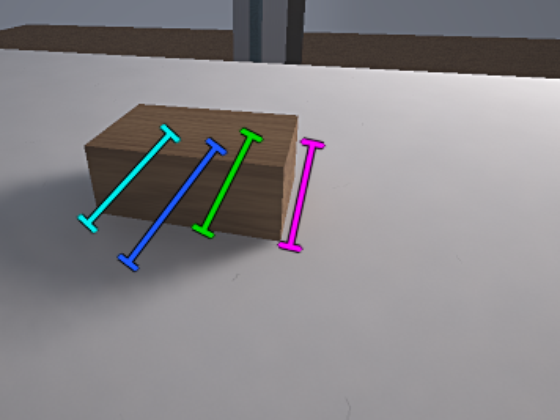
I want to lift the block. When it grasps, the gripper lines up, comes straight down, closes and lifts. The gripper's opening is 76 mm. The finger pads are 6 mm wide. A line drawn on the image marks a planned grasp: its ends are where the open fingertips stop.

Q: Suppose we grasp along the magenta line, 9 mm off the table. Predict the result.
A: It slips out as the fingers close.
